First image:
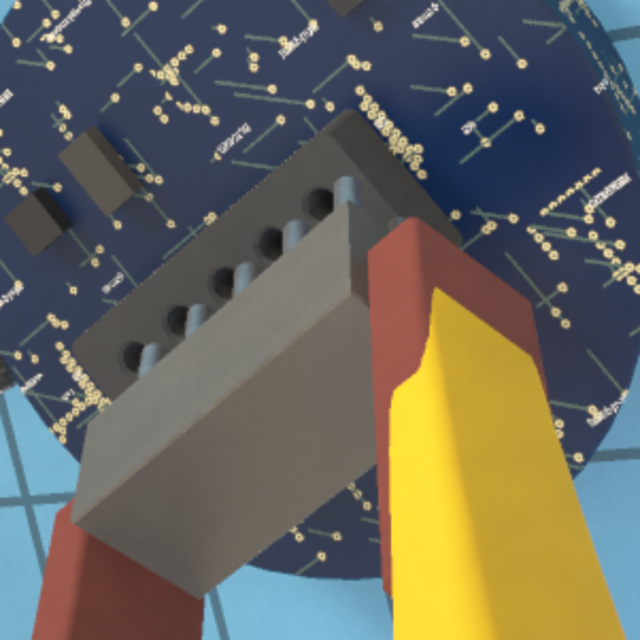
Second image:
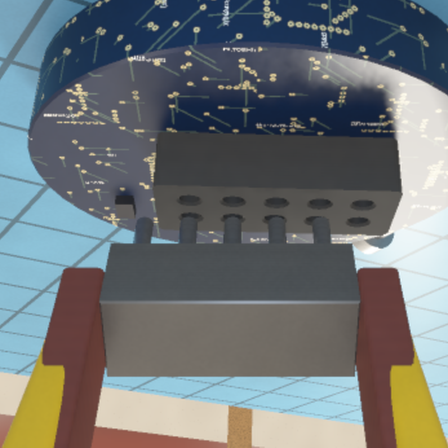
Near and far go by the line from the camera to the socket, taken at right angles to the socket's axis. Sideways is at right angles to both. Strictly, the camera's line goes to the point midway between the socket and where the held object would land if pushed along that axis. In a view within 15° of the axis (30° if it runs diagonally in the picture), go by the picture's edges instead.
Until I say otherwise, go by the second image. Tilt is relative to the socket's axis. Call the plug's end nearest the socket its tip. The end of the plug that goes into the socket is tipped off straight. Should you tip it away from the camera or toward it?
toward
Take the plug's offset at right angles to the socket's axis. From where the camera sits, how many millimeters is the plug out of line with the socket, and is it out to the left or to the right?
8 mm, to the left
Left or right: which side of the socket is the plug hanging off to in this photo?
left
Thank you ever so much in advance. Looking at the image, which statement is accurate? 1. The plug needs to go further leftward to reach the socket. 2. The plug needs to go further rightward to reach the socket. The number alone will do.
2
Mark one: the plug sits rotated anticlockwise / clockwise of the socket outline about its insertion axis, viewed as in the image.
anticlockwise
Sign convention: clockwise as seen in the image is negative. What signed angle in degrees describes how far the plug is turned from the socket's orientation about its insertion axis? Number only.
2
